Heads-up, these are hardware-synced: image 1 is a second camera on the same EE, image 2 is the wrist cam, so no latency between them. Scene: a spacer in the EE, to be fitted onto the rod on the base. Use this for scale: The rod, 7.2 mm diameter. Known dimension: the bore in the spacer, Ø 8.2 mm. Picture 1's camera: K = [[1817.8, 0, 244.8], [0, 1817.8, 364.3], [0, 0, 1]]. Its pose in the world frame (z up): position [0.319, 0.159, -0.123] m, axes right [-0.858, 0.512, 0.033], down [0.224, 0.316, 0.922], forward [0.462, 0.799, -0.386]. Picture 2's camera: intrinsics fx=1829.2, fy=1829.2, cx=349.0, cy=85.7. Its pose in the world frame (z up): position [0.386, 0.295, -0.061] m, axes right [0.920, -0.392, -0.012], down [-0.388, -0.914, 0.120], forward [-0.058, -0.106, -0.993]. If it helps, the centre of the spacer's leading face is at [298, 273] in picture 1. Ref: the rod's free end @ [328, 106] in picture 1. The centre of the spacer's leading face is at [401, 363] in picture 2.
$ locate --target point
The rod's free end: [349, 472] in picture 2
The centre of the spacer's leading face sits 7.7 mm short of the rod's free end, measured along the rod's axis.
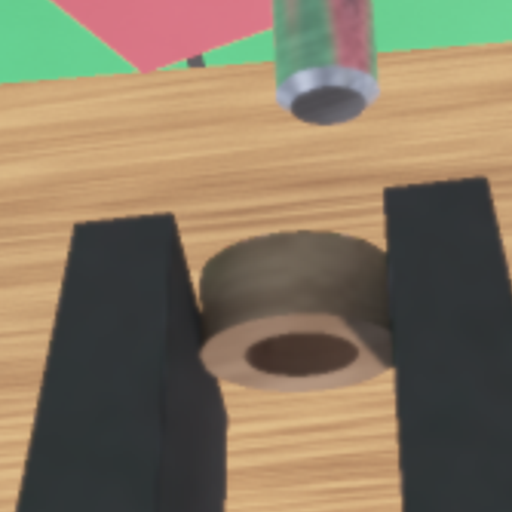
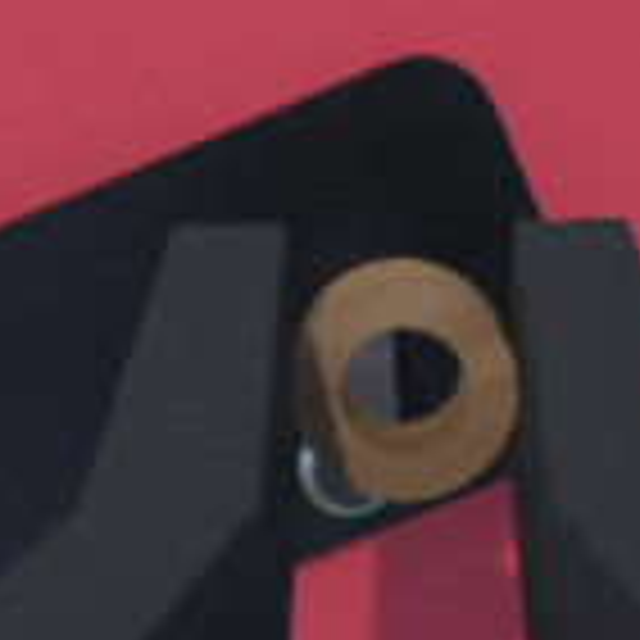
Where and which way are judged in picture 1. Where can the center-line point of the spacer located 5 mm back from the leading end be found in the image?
[300, 336]

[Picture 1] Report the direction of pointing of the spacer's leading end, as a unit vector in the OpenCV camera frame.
[-0.02, -0.92, 0.38]

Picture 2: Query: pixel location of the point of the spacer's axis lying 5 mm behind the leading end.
[403, 384]

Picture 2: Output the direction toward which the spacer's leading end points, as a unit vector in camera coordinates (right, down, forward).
[0.00, -0.12, 0.99]

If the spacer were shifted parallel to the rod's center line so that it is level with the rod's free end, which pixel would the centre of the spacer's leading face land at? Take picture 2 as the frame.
[399, 334]

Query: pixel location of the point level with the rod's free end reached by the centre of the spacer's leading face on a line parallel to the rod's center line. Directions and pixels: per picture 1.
[294, 179]

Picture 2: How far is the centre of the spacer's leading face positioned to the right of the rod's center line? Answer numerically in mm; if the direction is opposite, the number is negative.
+3.6

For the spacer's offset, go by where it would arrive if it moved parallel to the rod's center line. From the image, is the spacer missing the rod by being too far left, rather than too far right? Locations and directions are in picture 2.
No

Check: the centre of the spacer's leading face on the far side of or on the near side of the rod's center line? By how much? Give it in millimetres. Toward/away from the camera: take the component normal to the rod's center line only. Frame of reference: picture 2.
Near side, 10.1 mm

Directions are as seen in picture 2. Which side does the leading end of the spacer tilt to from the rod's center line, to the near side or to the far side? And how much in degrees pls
0 degrees
